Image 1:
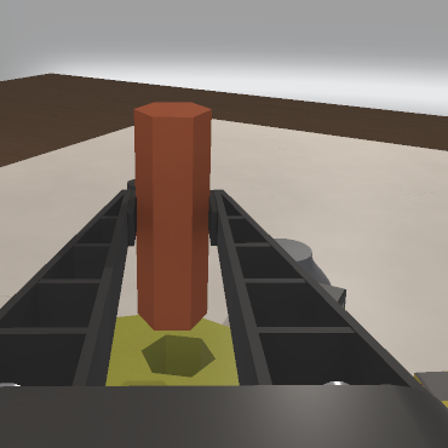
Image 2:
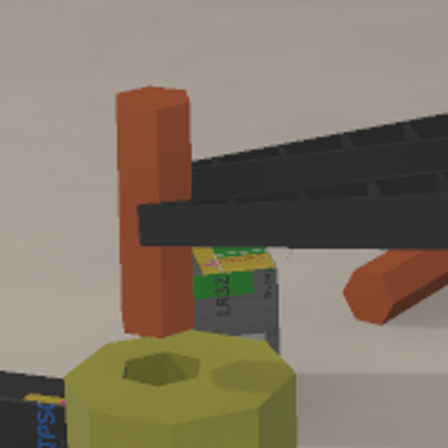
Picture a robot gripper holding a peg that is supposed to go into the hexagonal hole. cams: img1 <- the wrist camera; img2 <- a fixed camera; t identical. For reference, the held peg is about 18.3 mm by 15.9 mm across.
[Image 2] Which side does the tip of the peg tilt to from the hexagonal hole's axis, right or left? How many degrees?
left, 1.3°

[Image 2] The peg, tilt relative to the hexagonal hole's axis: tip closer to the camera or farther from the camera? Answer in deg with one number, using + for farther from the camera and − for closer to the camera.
-0.2

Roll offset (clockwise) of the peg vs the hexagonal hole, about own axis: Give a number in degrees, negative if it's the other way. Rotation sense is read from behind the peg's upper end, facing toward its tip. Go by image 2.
-10.9

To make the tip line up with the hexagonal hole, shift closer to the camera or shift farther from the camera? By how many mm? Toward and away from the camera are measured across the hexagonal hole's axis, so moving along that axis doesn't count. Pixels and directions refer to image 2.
farther, 2 mm

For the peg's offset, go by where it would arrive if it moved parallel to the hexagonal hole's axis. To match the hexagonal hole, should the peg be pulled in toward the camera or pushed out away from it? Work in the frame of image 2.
Pushed out

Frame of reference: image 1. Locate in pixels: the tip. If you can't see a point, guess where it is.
(172, 313)

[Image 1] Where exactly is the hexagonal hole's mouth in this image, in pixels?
(178, 354)

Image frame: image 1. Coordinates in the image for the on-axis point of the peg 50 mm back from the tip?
(172, 129)

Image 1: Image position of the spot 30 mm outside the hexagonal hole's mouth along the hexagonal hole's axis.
(178, 252)

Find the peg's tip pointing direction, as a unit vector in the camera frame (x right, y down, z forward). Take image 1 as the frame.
[-0.01, 0.95, 0.30]

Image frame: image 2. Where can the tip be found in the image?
(157, 323)

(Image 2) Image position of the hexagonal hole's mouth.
(161, 368)

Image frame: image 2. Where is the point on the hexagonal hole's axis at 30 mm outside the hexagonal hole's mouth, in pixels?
(156, 249)

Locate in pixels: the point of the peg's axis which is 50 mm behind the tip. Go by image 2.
(153, 118)

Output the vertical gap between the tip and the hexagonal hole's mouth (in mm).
12 mm

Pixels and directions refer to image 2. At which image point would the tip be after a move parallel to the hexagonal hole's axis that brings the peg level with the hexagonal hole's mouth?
(159, 371)

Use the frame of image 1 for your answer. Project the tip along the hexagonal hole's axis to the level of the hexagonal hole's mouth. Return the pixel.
(172, 353)
